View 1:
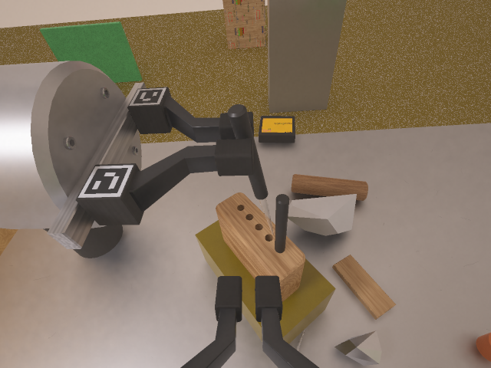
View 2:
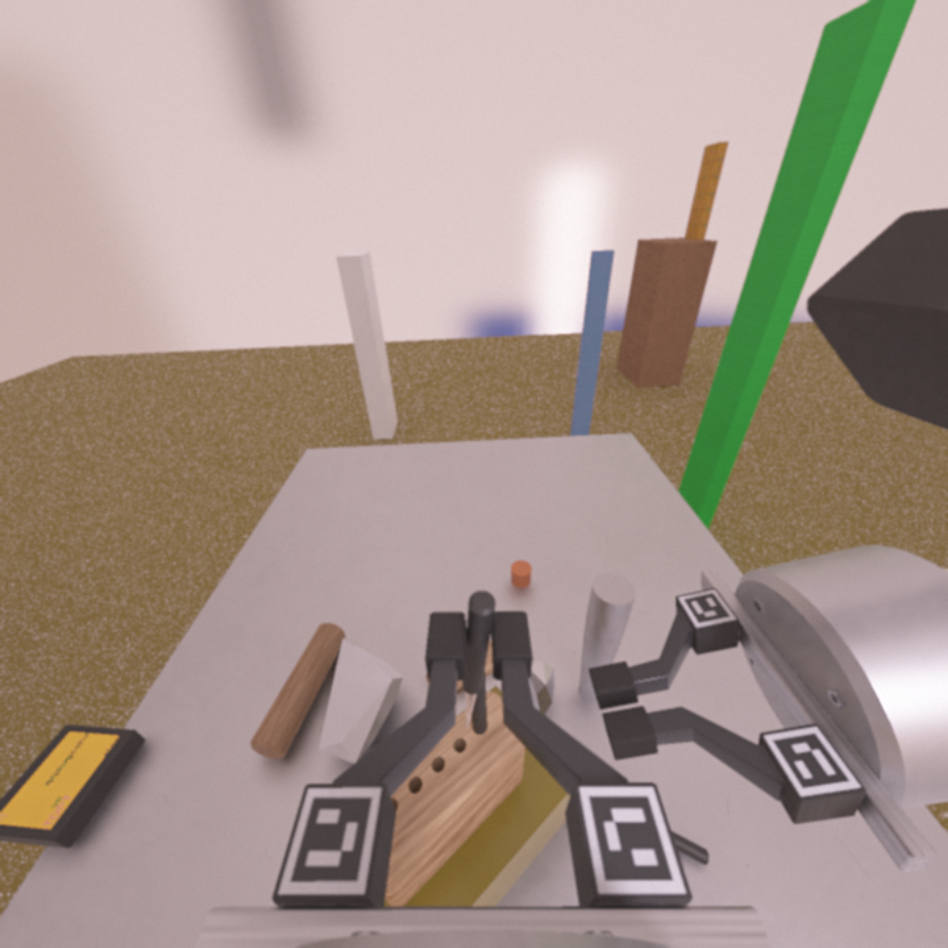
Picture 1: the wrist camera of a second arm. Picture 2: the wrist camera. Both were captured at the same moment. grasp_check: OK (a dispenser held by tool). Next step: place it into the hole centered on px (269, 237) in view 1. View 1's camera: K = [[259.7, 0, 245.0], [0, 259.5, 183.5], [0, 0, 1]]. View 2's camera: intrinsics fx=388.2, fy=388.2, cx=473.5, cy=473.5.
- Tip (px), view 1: (273, 234)
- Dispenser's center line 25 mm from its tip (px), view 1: (268, 217)
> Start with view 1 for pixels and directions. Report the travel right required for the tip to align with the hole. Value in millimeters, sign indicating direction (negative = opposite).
-3.1
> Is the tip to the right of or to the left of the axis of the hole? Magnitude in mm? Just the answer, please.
Right, 3.1 mm
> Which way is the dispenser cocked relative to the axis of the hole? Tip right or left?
Right
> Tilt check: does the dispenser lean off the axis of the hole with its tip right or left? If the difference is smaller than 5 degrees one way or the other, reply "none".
Right
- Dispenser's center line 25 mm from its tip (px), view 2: (469, 708)
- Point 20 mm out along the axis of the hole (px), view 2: (457, 725)
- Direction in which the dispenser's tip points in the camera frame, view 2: [-0.05, 0.75, 0.66]
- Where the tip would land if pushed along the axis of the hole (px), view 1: (273, 242)
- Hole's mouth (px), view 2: (459, 745)
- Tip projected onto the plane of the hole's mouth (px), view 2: (468, 738)
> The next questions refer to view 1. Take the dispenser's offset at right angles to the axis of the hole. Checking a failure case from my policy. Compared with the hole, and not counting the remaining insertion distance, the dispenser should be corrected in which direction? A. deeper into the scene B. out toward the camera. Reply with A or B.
A
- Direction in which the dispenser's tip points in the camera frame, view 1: [0.21, 0.59, 0.78]
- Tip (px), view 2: (466, 727)
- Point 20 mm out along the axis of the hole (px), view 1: (268, 223)
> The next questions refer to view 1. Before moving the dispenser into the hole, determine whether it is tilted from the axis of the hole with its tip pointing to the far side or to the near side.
Far side
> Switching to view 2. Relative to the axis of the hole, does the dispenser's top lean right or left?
Right
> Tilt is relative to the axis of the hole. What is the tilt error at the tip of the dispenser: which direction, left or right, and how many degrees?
Left, 3.8°
